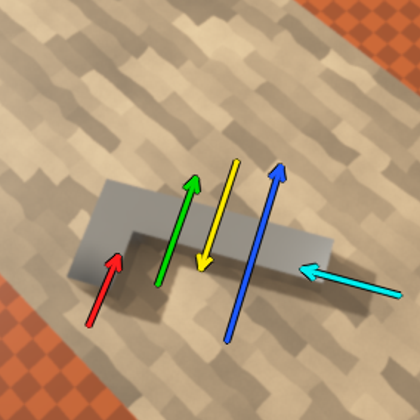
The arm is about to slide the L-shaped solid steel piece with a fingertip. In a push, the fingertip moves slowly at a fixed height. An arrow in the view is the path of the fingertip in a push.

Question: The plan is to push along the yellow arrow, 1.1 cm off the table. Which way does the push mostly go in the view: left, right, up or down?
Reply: down

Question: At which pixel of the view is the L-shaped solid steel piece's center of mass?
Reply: (191, 240)

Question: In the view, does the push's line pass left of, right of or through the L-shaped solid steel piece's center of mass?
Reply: Right of it

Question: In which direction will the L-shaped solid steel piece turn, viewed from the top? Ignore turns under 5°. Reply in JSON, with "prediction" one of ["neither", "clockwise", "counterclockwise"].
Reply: {"prediction": "clockwise"}
